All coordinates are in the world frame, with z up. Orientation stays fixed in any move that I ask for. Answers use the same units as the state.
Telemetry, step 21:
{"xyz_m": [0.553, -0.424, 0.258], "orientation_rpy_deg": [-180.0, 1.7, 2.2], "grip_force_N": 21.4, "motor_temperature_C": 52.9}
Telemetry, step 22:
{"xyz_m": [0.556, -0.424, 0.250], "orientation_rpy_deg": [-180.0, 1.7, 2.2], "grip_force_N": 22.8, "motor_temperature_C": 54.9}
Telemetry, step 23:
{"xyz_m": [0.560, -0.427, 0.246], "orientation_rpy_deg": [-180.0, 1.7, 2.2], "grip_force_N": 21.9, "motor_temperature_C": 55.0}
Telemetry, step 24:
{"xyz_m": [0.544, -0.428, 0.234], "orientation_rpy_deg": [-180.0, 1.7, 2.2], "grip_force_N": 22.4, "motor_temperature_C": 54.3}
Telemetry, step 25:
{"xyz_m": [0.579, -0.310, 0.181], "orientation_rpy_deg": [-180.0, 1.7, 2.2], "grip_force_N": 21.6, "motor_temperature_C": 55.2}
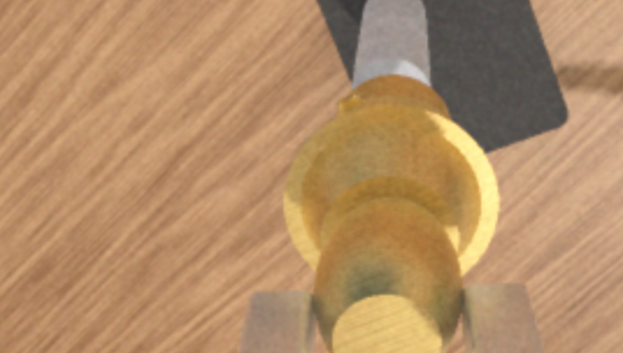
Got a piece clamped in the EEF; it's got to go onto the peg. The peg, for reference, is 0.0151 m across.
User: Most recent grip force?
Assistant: 21.6 N
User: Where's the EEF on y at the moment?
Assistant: -0.310 m
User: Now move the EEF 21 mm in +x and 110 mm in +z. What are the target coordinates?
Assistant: [0.600, -0.310, 0.291]
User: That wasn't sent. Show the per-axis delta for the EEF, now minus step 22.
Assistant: [0.023, 0.114, -0.069]
